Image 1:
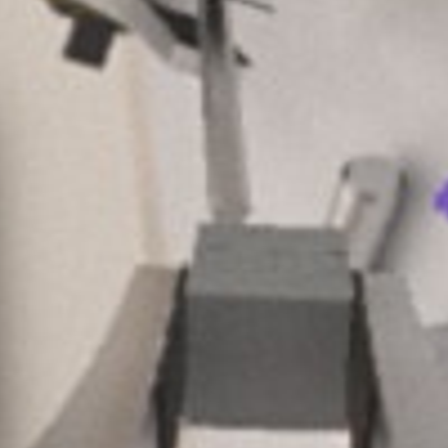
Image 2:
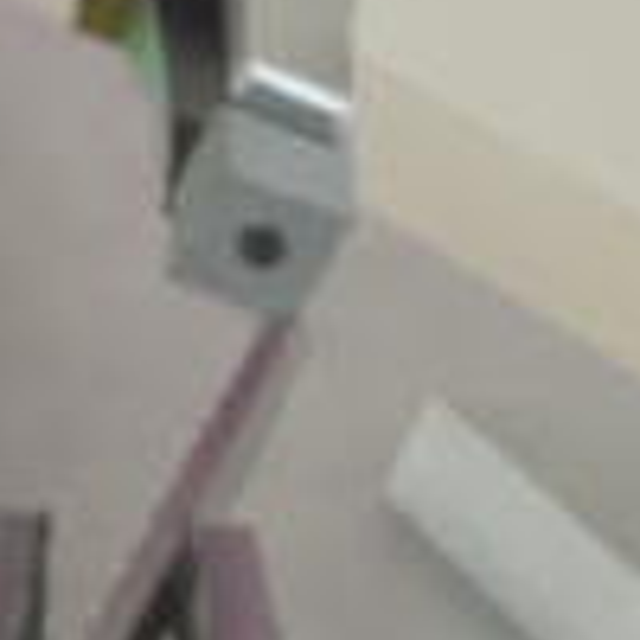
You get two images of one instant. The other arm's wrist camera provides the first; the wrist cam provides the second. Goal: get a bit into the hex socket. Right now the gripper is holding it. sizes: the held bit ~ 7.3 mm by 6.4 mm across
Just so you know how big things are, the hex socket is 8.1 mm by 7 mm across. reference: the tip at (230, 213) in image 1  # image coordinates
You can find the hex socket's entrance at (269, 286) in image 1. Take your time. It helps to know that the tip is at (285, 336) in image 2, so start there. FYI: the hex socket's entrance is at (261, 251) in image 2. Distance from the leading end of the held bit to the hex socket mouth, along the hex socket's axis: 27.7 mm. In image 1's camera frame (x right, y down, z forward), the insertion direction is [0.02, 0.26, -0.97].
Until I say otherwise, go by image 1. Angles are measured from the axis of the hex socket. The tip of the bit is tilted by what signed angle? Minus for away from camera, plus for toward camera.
-17°
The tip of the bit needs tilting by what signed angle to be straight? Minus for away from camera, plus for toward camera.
+17°
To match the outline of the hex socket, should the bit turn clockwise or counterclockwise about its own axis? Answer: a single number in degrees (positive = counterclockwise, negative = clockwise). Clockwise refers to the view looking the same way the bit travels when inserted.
3
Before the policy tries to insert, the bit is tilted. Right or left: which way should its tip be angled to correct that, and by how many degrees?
Left, 7 degrees
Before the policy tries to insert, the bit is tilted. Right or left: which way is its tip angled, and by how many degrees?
Right, 7 degrees
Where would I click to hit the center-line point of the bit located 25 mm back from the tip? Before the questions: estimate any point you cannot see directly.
(223, 128)
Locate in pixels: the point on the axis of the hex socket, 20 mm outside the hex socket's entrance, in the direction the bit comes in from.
(271, 233)
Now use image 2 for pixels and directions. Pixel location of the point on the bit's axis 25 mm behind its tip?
(236, 428)
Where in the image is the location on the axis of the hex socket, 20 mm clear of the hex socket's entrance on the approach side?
(261, 339)
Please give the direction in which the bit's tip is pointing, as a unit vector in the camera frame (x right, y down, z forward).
[0.26, -0.35, 0.90]
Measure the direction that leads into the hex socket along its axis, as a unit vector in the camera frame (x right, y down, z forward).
[0.04, -0.56, 0.83]
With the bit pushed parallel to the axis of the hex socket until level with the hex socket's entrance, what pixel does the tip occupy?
(283, 212)
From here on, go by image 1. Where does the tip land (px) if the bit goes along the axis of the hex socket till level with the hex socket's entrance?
(221, 283)
